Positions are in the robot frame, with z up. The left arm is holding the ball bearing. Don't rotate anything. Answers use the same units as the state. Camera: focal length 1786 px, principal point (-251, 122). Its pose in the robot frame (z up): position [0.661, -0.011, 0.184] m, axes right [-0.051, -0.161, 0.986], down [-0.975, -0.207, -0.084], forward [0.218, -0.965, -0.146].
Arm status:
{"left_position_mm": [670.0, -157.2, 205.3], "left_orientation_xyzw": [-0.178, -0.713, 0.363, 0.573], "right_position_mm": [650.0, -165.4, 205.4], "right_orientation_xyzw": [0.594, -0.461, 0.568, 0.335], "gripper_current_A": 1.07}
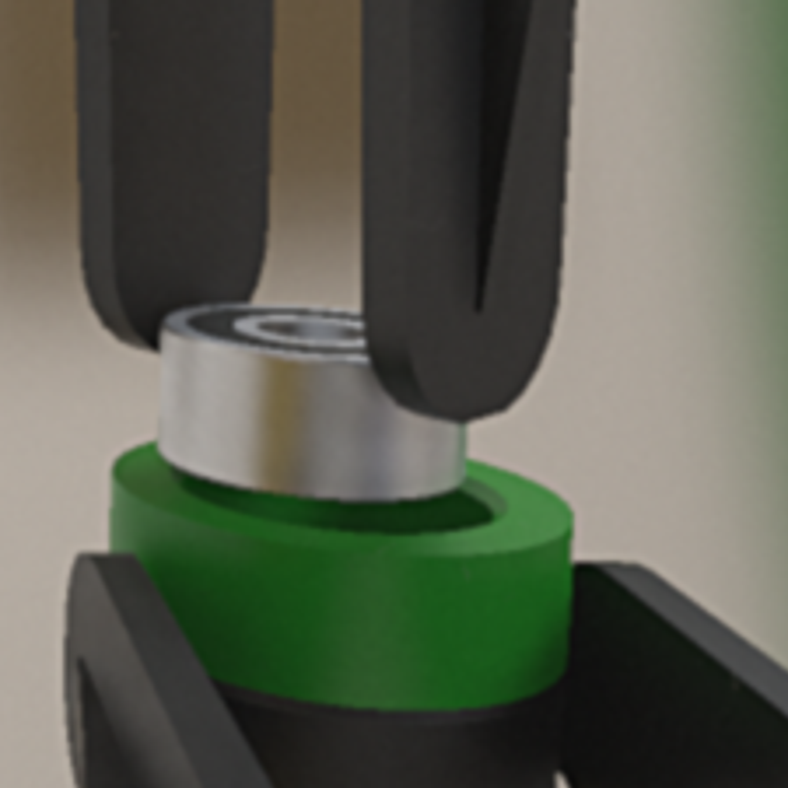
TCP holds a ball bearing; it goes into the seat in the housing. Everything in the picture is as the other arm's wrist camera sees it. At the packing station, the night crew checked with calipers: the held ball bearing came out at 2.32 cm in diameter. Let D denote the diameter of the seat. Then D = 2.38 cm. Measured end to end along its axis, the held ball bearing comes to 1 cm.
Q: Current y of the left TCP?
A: -157.2 mm
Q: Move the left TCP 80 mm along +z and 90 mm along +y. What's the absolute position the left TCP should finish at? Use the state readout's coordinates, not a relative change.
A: [670.0, -67.2, 285.3]
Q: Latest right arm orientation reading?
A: [0.594, -0.461, 0.568, 0.335]
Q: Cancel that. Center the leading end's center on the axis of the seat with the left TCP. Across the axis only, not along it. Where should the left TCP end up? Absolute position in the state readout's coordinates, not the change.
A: [670.1, -158.6, 207.7]
